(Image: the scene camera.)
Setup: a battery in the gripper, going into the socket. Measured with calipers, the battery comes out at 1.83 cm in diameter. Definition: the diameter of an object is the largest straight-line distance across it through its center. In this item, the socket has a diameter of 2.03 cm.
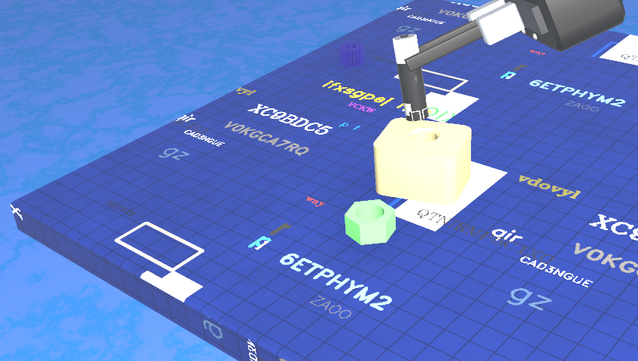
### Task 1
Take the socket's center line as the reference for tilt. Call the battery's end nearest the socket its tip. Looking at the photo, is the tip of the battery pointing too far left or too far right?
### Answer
It's pointing too far right.
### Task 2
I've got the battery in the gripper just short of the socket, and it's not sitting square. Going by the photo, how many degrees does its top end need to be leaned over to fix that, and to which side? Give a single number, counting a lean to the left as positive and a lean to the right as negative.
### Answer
-8°
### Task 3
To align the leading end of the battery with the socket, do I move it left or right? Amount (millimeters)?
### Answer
Right, 5 mm
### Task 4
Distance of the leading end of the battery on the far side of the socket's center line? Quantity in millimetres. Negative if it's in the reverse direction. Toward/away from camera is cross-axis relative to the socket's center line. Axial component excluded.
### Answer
15
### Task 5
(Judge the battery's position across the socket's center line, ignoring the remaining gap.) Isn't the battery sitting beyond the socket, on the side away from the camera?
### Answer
Yes
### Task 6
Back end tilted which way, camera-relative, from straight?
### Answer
Away from the camera.
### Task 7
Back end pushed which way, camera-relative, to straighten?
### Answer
Toward the camera.
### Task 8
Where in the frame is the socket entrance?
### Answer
(424, 134)
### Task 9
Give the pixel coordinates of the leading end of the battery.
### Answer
(417, 117)
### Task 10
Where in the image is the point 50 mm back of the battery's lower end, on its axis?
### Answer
(407, 55)
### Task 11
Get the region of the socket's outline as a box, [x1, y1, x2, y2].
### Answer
[411, 129, 437, 141]
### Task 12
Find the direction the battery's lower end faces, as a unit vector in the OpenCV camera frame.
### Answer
[0.19, 0.92, 0.33]
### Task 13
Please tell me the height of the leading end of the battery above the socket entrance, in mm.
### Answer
8 mm
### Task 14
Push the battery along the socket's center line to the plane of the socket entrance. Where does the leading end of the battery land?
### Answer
(417, 126)
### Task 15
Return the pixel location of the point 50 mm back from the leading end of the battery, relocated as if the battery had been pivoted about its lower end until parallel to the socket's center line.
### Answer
(416, 58)
